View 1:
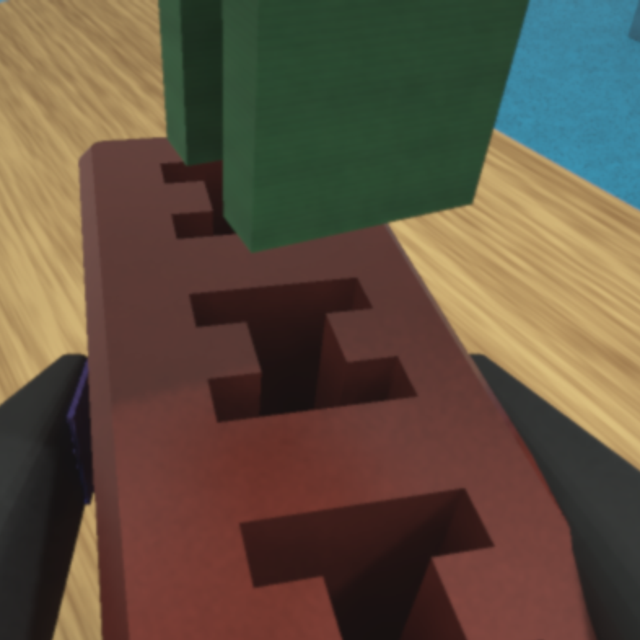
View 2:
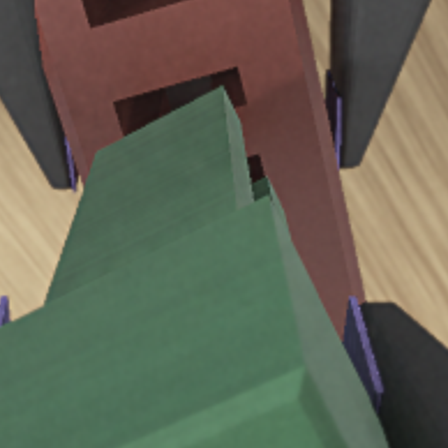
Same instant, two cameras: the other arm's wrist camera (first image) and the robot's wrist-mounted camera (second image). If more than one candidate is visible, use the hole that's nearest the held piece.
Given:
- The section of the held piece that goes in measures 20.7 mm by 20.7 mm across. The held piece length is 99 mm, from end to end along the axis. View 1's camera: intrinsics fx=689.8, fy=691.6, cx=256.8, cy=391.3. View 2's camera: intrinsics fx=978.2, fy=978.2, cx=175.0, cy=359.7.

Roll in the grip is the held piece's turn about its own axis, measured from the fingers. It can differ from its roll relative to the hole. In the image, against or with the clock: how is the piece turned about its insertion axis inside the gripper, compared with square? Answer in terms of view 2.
against the clock
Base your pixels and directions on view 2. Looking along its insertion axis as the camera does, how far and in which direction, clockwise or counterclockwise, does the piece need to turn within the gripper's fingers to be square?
It needs to turn 28° clockwise in the fingers.
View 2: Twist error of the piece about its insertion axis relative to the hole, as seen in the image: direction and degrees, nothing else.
counterclockwise 12°
